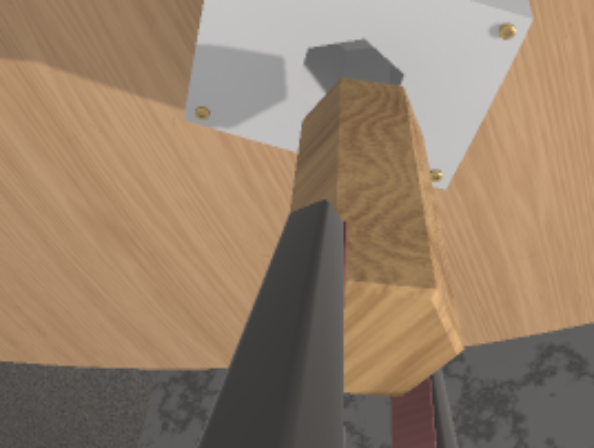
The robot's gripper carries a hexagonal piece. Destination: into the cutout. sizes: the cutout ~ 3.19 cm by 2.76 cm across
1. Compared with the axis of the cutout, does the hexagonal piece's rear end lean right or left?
right
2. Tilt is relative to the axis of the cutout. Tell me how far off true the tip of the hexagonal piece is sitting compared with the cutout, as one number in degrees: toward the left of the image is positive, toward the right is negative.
3.6°
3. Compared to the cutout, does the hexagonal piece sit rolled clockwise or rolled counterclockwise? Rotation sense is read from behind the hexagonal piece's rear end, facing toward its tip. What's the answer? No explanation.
clockwise
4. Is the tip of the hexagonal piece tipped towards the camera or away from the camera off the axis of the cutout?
away
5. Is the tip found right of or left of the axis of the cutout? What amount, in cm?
right, 0.53 cm
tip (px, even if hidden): (363, 126)
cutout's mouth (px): (348, 83)
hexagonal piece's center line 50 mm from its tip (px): (367, 248)
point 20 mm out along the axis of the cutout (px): (341, 130)
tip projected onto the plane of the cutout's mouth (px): (368, 84)
